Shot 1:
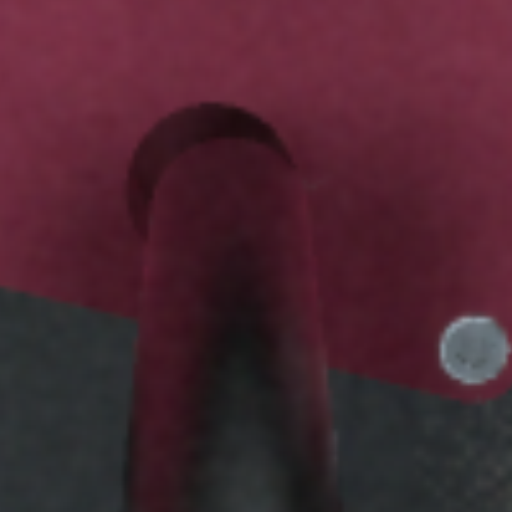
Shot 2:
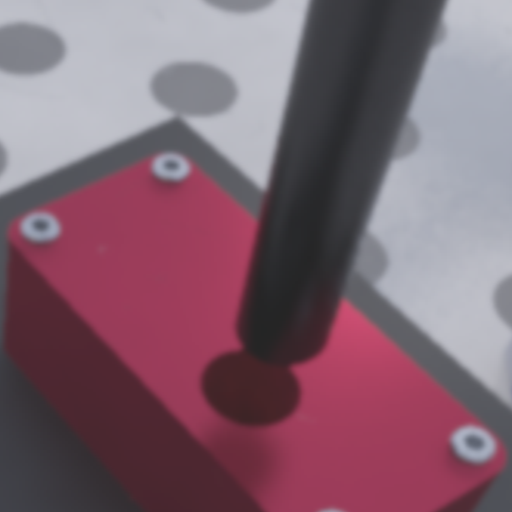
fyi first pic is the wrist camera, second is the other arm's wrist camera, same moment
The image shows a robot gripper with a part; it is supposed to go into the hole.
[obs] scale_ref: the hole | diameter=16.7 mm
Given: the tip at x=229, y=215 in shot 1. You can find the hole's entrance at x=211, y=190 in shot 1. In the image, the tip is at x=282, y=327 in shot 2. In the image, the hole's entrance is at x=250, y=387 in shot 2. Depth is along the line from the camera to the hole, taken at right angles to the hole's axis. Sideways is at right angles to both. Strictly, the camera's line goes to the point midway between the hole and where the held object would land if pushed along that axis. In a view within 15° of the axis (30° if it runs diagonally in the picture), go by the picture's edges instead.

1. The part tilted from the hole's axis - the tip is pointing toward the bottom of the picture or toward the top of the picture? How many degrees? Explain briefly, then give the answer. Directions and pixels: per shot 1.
Tip at x=229, y=215
50 mm back along its center line: x=230, y=396
If it were straight, that would be at x=221, y=314
The difference has a component of 82.7 px toward the bottom of the picture
At about 13.64 px/mm, that's 82.7 / 13.64 = 6.1 mm
Its tail end leans asin(6.1 / 50) = 7° that way, so its tip points toward the top of the picture
=> up, 7°

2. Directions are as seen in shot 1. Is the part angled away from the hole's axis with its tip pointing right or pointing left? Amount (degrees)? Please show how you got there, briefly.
Tip at x=229, y=215
50 mm back along its center line: x=230, y=396
If it were straight, that would be at x=221, y=314
The difference has a component of 9.8 px right
At about 13.81 px/mm, that's 9.8 / 13.81 = 0.7 mm
Its tail end leans asin(0.7 / 50) = 1° that way, so its tip points left
=> left, 1°

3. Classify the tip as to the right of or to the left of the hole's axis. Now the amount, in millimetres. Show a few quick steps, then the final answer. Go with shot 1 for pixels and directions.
Tip at x=229, y=215, hole at x=211, y=190
Gap along the axis ≈ 15.9 mm
Pushed straight in, it lands at x=231, y=192
Its miss has a component of 19.8 px right
Scale that way ≈ 10.29 px/mm
Offset = 19.8 / 10.29 = 1.9 mm
=> right, 1.9 mm

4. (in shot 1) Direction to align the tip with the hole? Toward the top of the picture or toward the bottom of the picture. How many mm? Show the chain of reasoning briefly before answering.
Tip at x=229, y=215, hole at x=211, y=190
Gap along the axis ≈ 15.9 mm
Pushed straight in, it lands at x=231, y=192
Its miss has a component of 2.3 px toward the bottom of the picture
Scale that way ≈ 10.37 px/mm
Offset = 2.3 / 10.37 = 0.2 mm
=> up, 0.2 mm
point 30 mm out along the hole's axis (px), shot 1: x=204, y=236
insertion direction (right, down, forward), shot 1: [0.04, -0.31, 0.95]
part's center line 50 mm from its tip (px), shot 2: x=358, y=63
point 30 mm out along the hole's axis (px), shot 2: x=295, y=252
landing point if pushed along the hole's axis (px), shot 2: x=259, y=394
